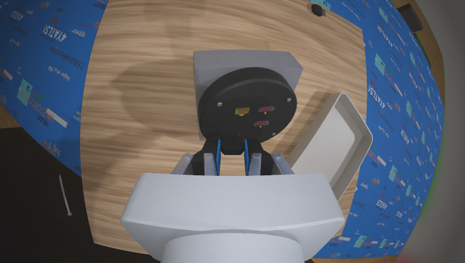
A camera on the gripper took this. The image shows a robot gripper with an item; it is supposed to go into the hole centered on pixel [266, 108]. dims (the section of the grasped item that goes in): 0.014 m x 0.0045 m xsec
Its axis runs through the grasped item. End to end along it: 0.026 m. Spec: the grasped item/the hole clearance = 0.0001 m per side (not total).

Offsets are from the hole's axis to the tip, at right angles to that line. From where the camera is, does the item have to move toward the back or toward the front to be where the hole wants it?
front
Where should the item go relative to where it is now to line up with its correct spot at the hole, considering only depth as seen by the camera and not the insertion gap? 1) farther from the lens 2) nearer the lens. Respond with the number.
2
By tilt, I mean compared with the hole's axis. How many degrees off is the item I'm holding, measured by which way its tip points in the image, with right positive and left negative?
5°
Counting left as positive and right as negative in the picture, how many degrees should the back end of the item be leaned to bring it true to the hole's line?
-5°
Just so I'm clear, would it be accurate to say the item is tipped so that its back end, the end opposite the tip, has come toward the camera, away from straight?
Yes
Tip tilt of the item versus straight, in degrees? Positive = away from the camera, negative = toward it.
+24°
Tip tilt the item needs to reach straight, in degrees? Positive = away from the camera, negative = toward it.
-24°
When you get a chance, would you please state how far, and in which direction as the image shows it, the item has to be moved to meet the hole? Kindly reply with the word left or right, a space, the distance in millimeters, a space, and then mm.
right 37.4 mm
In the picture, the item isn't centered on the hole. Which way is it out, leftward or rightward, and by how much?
Leftward, 37.4 mm
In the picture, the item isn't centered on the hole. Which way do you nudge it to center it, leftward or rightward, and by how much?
Rightward, 37.4 mm
